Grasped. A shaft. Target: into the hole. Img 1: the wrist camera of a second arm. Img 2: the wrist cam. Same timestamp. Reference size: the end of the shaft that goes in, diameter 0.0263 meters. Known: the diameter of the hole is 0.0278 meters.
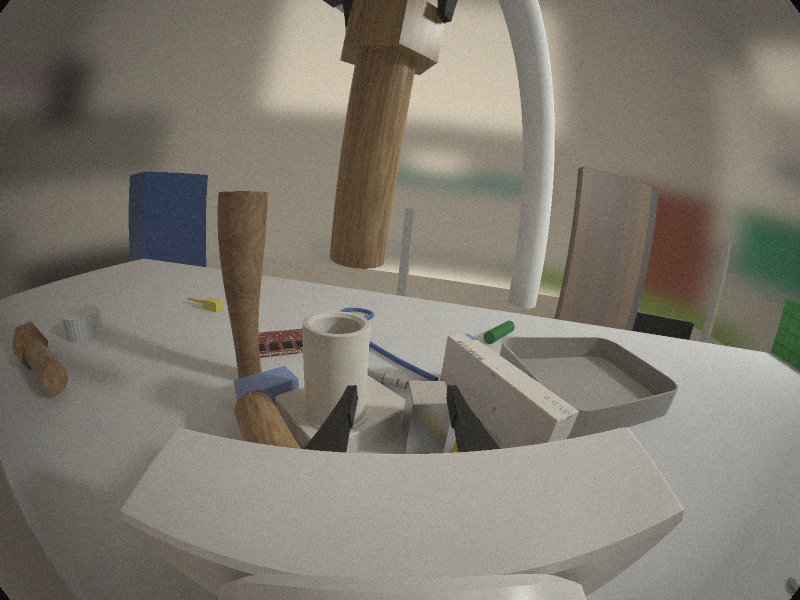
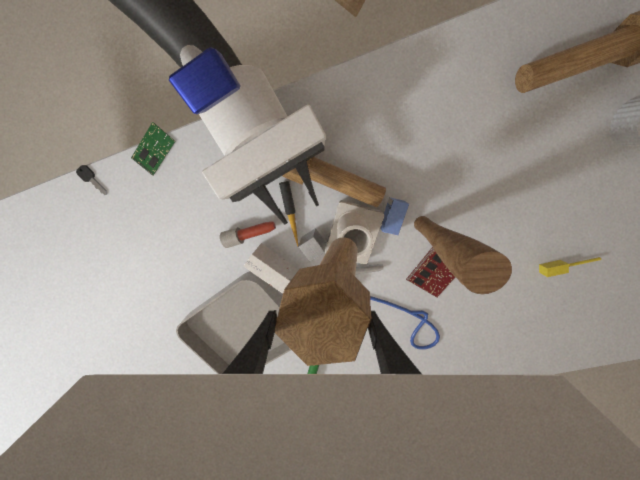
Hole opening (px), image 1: (336, 322)
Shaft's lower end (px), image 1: (357, 259)
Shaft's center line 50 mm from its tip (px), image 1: (370, 153)
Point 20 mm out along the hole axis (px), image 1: (337, 287)
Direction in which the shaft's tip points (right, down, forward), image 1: [-0.15, 0.90, 0.42]
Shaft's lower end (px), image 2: (343, 251)
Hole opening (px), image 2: (355, 242)
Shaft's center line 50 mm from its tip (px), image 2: (337, 270)
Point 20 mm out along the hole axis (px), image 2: (357, 248)
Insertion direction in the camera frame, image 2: [0.05, -0.33, 0.94]
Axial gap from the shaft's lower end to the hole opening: 37.5 mm
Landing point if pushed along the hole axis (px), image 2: (341, 238)
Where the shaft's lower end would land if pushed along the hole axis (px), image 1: (352, 331)
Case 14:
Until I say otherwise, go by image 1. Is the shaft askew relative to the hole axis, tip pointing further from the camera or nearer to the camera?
Further
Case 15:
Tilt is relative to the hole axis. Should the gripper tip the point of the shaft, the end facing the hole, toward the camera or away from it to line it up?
Toward the camera
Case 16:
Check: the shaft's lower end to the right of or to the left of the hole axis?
Right
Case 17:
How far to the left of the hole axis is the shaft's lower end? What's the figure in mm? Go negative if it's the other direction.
-8.9
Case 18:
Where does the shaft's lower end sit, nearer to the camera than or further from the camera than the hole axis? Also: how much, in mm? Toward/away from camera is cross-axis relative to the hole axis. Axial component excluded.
Nearer, 12.3 mm
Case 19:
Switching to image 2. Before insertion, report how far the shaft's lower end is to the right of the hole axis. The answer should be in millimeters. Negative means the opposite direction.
-13.5
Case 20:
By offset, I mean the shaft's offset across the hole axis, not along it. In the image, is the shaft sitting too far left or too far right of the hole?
Left
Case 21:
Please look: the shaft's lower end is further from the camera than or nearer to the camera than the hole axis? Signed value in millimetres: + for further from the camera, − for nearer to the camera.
-6.9
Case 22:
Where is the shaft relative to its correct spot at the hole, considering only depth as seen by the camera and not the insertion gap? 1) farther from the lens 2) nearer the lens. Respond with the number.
2
